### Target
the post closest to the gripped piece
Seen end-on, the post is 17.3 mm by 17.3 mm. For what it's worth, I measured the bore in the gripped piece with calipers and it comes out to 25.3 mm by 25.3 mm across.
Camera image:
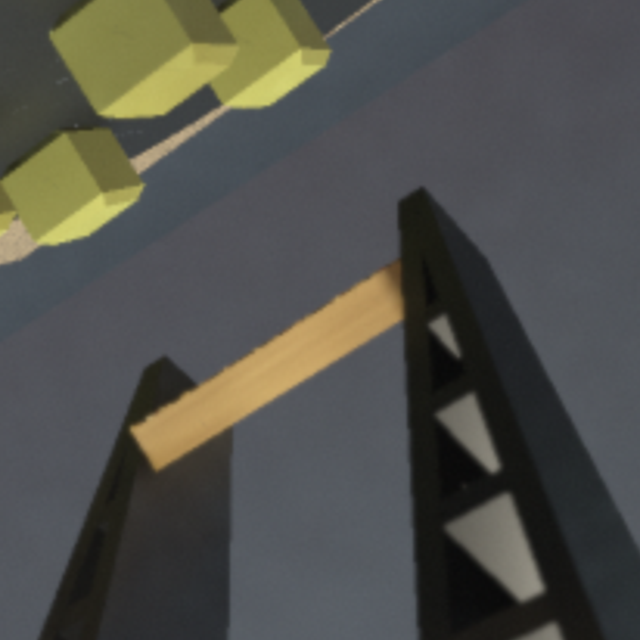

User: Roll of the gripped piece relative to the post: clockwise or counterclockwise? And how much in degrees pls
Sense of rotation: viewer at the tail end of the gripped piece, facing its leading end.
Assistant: 1 deg counterclockwise

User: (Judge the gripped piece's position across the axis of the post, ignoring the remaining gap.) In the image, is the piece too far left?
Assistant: Yes

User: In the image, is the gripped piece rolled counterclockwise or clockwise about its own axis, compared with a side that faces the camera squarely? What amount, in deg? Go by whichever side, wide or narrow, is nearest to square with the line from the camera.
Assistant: 23 deg counterclockwise

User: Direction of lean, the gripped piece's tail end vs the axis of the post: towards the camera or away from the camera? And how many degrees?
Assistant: 0 deg

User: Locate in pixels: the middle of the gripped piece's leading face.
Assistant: [303, 319]

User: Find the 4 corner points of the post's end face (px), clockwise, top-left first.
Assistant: [122, 118], [194, 64], [231, 64], [163, 114]

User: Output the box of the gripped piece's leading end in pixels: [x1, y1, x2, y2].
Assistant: [124, 221, 458, 432]

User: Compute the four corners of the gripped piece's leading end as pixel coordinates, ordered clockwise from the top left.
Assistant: [124, 432], [383, 266], [458, 221], [245, 357]

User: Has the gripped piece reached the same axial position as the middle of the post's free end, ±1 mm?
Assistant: No

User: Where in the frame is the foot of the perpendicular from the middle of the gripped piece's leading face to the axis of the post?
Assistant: [316, 310]

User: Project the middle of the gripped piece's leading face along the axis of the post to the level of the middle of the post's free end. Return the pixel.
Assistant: [164, 97]
